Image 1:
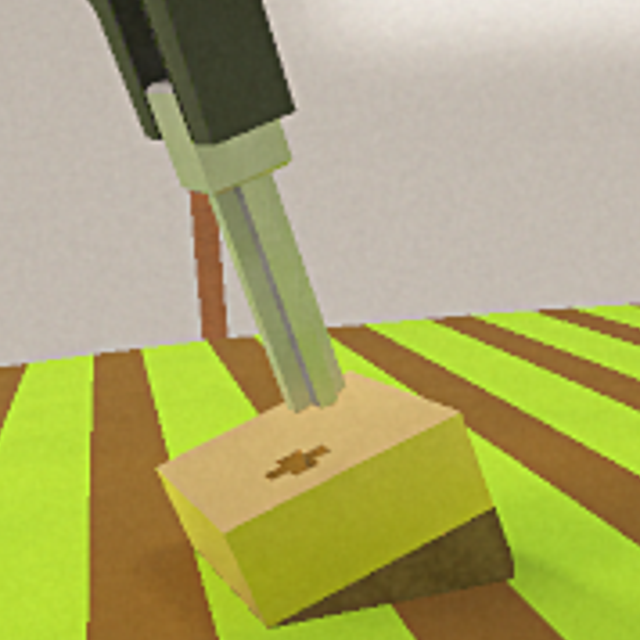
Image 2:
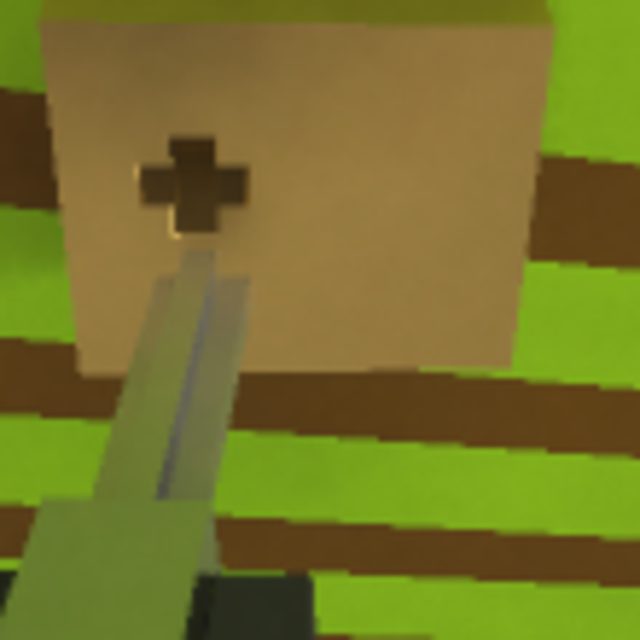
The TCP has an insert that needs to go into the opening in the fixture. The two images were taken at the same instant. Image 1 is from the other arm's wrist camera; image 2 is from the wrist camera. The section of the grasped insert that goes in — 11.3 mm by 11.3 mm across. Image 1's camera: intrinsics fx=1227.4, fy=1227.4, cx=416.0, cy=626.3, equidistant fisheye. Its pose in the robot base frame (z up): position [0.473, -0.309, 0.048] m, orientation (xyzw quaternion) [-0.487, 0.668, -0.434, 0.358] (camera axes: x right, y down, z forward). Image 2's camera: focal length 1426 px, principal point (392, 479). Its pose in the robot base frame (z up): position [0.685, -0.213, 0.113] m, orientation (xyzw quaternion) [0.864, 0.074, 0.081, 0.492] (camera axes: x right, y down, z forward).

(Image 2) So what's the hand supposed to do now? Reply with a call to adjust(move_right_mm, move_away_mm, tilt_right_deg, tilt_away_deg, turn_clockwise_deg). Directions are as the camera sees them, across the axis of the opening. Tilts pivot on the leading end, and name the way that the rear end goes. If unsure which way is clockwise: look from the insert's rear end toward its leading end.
adjust(-1.7, -8.5, 7, -1, 4)

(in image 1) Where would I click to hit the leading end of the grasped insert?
(318, 400)

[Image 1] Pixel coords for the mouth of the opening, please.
(297, 462)

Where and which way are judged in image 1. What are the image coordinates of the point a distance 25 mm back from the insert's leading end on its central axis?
(275, 281)

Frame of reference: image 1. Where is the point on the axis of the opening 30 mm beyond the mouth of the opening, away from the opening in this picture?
(236, 318)

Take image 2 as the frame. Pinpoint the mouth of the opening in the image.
(194, 186)

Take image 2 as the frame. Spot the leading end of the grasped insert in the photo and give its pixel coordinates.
(206, 287)

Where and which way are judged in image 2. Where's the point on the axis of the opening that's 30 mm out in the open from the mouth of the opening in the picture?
(189, 331)

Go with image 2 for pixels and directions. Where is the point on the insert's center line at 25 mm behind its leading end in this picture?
(173, 418)

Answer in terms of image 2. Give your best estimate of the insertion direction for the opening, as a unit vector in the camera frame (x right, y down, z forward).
[-0.09, -0.66, 0.75]

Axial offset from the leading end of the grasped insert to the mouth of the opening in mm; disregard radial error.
8.8 mm

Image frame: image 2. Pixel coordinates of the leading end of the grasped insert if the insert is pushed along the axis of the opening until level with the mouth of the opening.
(206, 247)

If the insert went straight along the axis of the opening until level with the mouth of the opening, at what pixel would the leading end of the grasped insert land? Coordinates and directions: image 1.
(334, 441)

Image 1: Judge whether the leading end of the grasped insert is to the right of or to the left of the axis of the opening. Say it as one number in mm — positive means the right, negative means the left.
+8.1

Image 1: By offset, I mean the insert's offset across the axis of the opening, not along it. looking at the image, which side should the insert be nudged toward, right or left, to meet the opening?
left
